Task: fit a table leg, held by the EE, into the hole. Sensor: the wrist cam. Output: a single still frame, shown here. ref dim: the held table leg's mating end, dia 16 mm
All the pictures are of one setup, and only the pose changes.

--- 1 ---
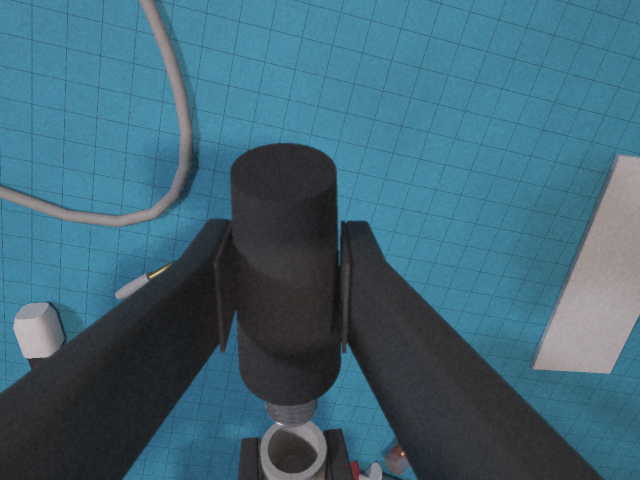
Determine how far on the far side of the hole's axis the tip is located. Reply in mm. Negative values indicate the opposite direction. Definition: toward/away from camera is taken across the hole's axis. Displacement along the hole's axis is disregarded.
0.0
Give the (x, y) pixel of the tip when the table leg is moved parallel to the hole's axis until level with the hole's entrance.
(293, 447)

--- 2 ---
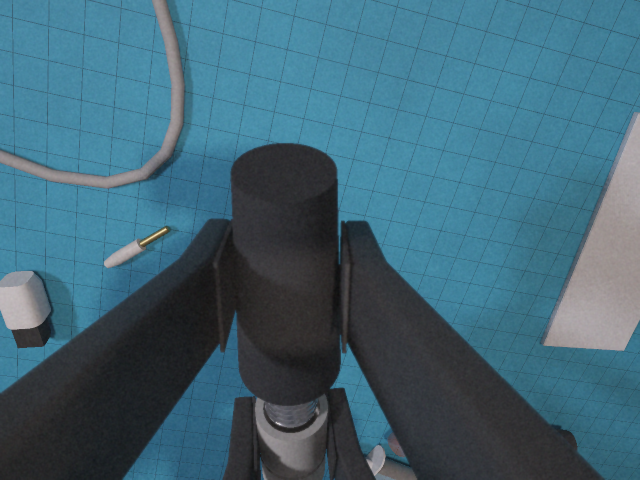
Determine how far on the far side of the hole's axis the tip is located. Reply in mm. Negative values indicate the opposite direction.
-0.4
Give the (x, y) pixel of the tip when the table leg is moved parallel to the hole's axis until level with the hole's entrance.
(291, 407)
